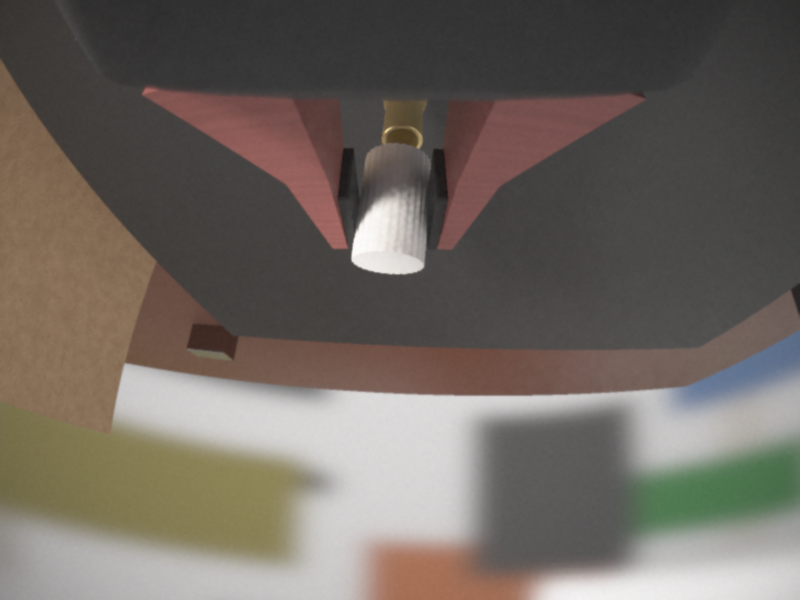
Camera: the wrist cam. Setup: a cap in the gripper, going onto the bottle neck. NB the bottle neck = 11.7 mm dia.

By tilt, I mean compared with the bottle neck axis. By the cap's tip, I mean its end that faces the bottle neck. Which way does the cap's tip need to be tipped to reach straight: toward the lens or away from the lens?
Away from the lens, by 14°.
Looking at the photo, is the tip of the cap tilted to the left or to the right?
To the right.
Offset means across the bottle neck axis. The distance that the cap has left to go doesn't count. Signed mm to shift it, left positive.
-0.6 mm
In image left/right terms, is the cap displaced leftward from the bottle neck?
Yes
